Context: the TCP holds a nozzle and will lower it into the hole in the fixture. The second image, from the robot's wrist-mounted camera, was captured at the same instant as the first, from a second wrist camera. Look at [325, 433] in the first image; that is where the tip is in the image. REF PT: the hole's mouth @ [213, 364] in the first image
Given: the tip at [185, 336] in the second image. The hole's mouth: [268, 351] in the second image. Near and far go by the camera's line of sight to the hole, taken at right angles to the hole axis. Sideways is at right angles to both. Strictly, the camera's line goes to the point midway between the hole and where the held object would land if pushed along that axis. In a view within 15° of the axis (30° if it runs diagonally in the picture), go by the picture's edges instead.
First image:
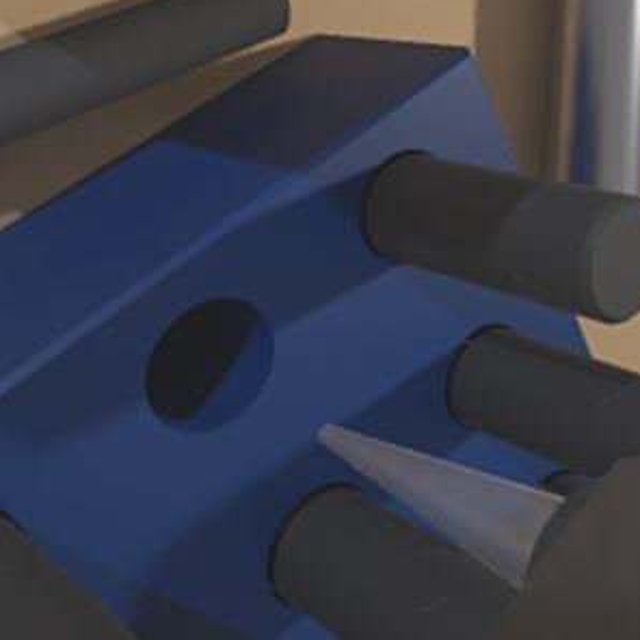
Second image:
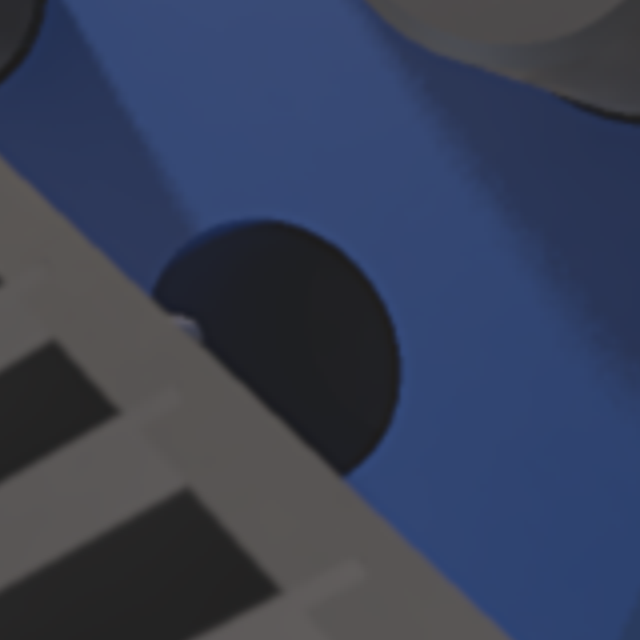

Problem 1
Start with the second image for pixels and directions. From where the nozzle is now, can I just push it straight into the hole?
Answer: Yes. It's lined up and straight, so guide it straight in.
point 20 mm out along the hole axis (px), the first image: [301, 408]
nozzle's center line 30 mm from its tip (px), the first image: [505, 524]
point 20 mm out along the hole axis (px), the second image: [167, 367]
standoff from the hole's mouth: 22.8 mm
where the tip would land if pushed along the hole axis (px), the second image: [298, 322]
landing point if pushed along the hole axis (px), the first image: [222, 381]

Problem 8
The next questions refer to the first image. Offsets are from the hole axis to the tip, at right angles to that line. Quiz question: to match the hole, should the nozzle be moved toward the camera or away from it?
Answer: Toward it

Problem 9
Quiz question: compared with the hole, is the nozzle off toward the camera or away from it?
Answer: Away from it
